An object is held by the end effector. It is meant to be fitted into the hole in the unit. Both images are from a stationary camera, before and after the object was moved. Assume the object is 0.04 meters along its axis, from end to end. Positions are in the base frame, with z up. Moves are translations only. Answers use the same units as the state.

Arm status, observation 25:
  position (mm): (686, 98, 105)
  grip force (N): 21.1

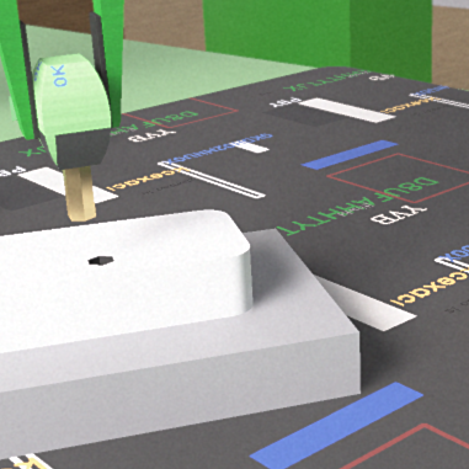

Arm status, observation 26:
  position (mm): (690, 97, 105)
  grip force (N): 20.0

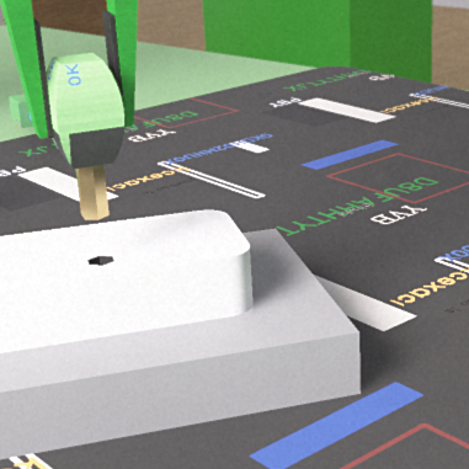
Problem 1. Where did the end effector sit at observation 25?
(686, 98, 105)
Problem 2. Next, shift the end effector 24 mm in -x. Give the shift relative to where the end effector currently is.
(-24, 0, 0)
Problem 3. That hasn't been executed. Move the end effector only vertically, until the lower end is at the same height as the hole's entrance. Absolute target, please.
(690, 97, 94)
